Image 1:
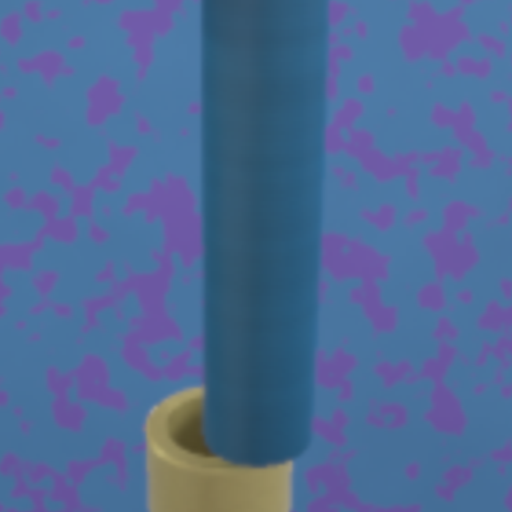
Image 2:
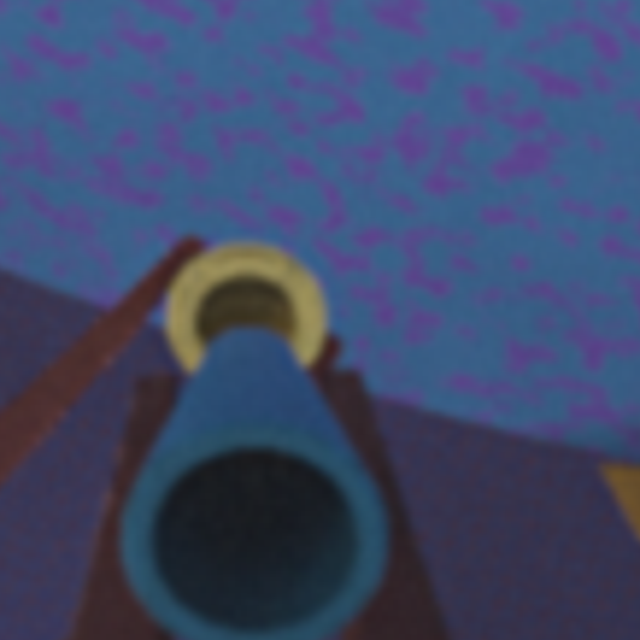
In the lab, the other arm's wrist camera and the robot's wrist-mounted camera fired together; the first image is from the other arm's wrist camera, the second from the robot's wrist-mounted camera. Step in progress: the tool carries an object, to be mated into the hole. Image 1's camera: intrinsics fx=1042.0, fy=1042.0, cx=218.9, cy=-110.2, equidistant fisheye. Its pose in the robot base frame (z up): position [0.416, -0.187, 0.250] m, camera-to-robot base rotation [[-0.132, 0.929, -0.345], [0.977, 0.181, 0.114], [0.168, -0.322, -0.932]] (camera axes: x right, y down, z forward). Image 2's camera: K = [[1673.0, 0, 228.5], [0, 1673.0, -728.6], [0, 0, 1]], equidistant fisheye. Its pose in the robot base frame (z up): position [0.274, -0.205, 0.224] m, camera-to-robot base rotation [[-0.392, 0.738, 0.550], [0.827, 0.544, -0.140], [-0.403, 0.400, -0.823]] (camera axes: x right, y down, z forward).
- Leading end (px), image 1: (258, 433)
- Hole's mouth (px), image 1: (219, 424)
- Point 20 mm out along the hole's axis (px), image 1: (219, 257)
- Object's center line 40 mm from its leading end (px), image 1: (264, 43)
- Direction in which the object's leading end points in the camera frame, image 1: [0.00, 0.99, 0.15]
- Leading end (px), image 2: (249, 376)
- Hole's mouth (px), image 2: (246, 322)
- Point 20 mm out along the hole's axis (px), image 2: (246, 329)
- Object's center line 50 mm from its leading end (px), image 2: (250, 417)
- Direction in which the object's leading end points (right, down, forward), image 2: [0.01, 0.56, 0.83]
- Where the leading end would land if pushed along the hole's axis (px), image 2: (249, 374)
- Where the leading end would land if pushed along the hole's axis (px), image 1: (257, 450)

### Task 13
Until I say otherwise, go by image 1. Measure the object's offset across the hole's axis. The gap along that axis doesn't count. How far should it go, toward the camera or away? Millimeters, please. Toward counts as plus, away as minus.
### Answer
-4.2 mm

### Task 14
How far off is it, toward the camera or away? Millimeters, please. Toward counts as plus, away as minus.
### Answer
+4.2 mm

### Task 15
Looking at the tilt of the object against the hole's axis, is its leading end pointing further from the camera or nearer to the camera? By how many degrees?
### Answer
0 deg

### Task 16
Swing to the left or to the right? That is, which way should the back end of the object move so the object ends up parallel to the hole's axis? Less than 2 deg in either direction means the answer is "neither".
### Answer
neither
